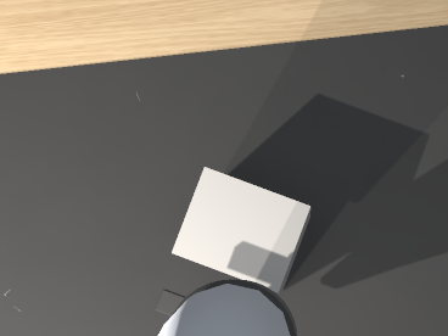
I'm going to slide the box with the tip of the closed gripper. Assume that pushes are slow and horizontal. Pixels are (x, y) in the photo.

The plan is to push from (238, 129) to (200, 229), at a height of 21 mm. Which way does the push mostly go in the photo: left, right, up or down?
down

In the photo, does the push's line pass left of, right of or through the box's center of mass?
Left of it

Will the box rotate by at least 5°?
Yes
